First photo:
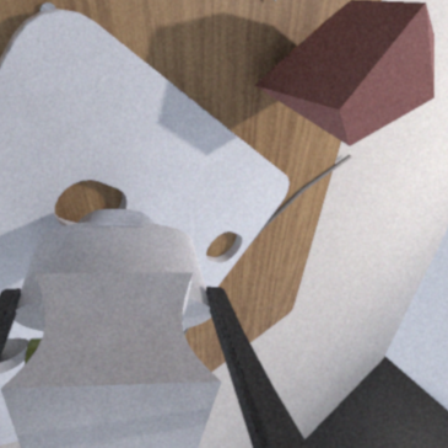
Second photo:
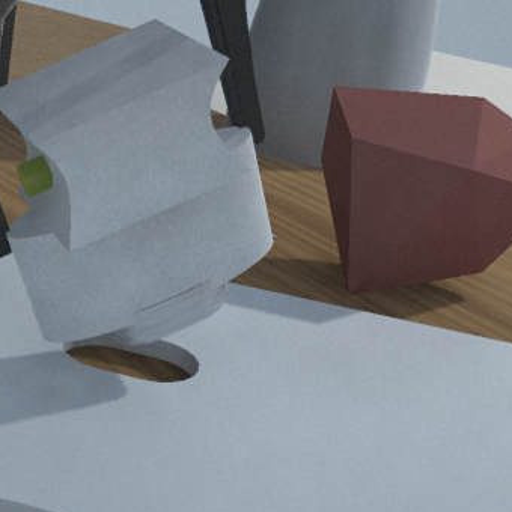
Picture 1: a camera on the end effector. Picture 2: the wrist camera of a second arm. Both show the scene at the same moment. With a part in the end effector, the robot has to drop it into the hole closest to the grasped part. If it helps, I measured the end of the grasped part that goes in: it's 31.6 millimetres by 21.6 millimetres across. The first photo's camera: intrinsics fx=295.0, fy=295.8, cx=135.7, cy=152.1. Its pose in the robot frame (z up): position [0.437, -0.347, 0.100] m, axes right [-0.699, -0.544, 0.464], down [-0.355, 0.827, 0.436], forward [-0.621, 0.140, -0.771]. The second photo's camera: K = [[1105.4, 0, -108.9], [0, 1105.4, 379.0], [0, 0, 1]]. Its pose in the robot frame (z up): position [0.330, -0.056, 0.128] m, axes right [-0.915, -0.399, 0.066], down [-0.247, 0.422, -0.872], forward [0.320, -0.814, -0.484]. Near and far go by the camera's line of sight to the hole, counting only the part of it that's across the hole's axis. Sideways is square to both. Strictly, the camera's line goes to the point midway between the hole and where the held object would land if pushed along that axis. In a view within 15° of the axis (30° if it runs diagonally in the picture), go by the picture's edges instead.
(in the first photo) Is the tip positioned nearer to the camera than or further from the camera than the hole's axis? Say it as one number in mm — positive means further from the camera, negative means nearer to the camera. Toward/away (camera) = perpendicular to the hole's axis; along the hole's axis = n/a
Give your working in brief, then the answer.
The first photo: tip at [116, 230], hole at [93, 207]
The second photo: tip at [163, 310], hole at [129, 353]
Let g be the gap along the axis, d the offset away from the first photo's camera, and s the offset to the right in the first photo
s ≈ 3.1 mm
In the first photo it looks 12.2 mm out along the axis: 0.68 g + 0.74 d - 0.01 s = 12.2
In the second photo it looks 11.4 mm out along the axis: 0.9 g - 0.28 d + 0.34 s = 11.4
Solving: g = 12.9 mm, d = 4.6 mm
Final answer: 4.6
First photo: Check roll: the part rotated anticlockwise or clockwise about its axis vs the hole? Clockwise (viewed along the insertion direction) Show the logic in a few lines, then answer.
Across its tip, its midline runs from [78, 229] to [153, 230]
Matched to the hole, that would run from [84, 212] to [145, 245]
So it's rolled about 35° anticlockwise
Final answer: anticlockwise
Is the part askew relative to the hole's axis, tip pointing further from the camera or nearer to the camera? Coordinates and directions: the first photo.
further
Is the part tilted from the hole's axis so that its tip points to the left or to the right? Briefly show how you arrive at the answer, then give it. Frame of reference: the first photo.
Tip at [116, 230]
50 mm back along its center line: [113, 373]
If it were straight, that would be at [194, 350]
The difference has a component of 80.5 px to the left
At about 4.13 px/mm, that's 80.5 / 4.13 = 19.5 mm
Its rear end leans asin(19.5 / 50) = 23° that way, so its tip points to the right
Final answer: right
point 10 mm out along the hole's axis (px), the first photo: [102, 222]
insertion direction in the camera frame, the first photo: [-0.46, -0.44, 0.77]
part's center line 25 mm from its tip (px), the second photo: [138, 221]
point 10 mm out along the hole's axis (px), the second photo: [137, 316]
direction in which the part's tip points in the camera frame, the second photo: [0.35, 0.77, 0.53]
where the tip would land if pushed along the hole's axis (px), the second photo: [153, 358]
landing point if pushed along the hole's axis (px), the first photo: [103, 210]
